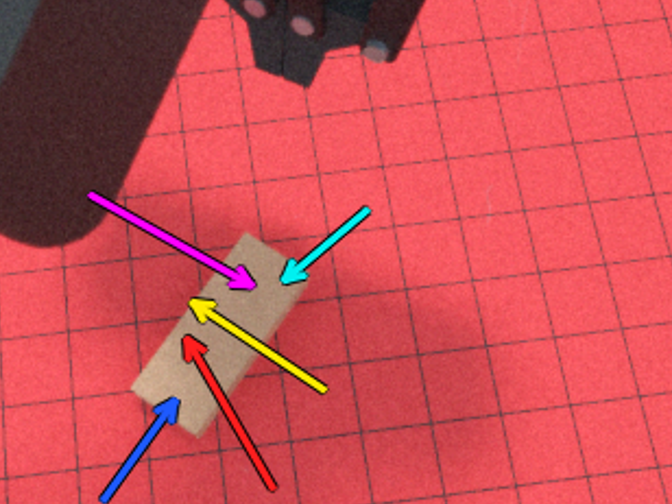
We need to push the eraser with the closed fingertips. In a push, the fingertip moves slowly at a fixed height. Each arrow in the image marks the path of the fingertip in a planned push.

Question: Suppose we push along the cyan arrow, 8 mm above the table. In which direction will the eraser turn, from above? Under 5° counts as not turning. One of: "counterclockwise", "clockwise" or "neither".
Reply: neither
